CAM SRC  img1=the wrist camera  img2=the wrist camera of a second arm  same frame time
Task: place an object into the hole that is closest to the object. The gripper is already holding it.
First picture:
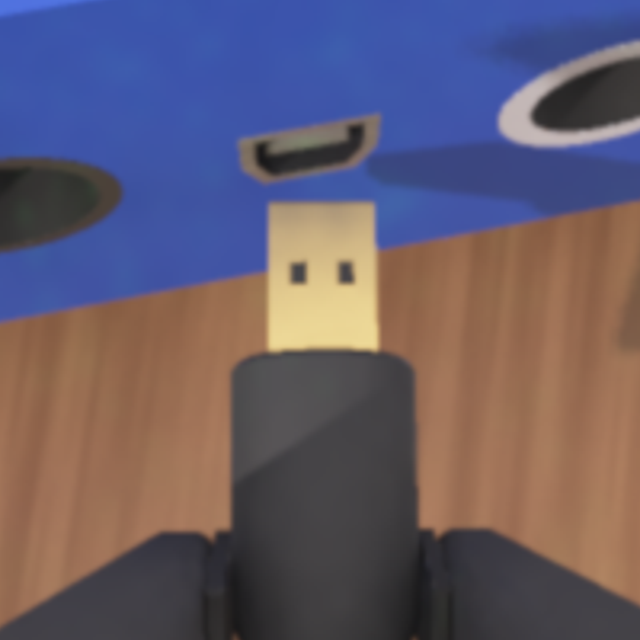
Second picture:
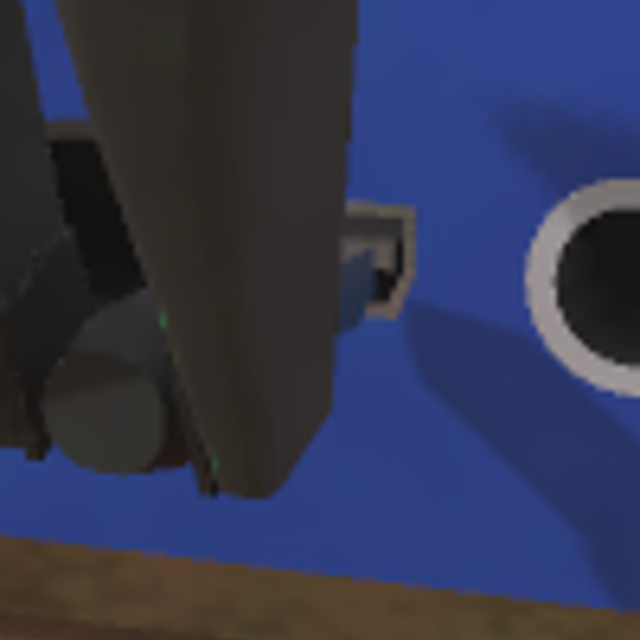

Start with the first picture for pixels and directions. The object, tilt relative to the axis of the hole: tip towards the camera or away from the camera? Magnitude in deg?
Away, 1°
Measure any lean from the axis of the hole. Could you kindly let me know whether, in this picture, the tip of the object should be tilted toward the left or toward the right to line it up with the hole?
The tip should be tilted toward the left.
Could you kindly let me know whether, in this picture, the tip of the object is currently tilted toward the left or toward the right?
The tip is tilted toward the right.
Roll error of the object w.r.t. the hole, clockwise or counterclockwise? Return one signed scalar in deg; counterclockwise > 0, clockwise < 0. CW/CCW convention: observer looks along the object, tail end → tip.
0
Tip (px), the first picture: (320, 216)
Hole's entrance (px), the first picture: (309, 151)
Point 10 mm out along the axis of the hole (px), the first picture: (335, 272)
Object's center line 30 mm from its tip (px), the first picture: (326, 602)
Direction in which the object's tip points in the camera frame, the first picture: [-0.02, -0.98, 0.18]
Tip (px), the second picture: (333, 276)
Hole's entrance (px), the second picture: (354, 257)
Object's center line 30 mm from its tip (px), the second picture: (150, 385)
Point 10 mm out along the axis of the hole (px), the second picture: (319, 294)
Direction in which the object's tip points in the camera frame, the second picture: [0.36, -0.15, 0.92]
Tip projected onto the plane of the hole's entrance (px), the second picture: (352, 257)
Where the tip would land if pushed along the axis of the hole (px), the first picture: (307, 152)
